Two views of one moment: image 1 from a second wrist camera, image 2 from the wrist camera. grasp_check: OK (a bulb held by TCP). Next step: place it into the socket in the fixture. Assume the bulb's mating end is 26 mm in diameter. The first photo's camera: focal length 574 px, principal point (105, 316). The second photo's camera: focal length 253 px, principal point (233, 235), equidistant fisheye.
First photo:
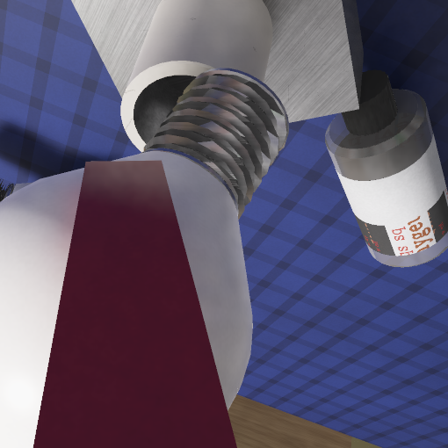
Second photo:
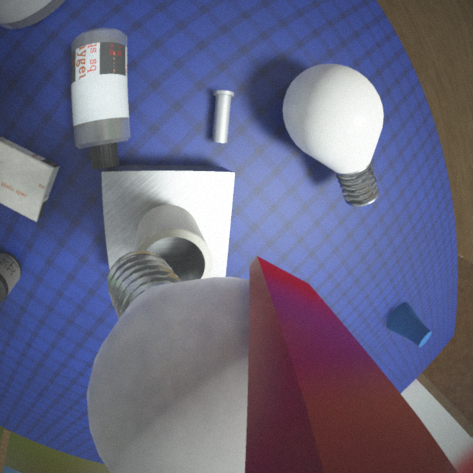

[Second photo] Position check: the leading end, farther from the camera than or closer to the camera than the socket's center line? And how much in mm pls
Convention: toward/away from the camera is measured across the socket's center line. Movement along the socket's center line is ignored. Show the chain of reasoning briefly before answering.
The second photo: leading end at (137, 278), socket at (173, 267)
The first photo: leading end at (237, 113), socket at (185, 122)
Let g be the gap along the axis, d the offset away from the second photo's camera, and s the offset to the right in the second photo
s ≈ -14.5 mm
In the second photo it looks 2.2 mm out along the axis: 0.49 g + 0.86 d + 0.12 s = 2.2
In the first photo it looks -4.9 mm out along the axis: 0.66 g - 0.63 d + 0.41 s = -4.9
Solving: g = 3.9 mm, d = 2.4 mm
Answer: 2.4 mm farther

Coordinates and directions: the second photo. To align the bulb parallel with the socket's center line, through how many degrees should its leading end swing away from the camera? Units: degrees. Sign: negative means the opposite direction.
0

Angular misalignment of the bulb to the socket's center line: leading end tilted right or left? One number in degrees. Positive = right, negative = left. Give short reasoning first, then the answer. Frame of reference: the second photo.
Leading end at (137, 278)
50 mm back along its center line: (200, 374)
If it were straight, that would be at (136, 388)
The difference has a component of 66.0 px right
At about 4.11 px/mm, that's 66.0 / 4.11 = 16.1 mm
Its back end leans asin(16.1 / 50) = 19° that way, so its leading end points left
Answer: -19
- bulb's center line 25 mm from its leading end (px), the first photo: (184, 193)
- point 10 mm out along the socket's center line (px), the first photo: (177, 150)
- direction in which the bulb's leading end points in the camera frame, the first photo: [0.53, -0.80, 0.30]
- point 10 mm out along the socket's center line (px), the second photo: (175, 280)
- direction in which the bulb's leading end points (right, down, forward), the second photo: [-0.58, -0.35, 0.73]
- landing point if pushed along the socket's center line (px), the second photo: (138, 273)
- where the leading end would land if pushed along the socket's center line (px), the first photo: (240, 101)

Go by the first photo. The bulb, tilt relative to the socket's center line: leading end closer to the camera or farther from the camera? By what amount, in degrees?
9 degrees closer

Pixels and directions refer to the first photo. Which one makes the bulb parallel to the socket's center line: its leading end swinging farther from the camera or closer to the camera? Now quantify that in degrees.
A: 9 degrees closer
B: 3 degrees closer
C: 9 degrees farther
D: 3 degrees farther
C

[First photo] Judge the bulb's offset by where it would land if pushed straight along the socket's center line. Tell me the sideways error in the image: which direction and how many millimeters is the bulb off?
Right, 11.3 mm

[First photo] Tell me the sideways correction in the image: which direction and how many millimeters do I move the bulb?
Left, 11.3 mm
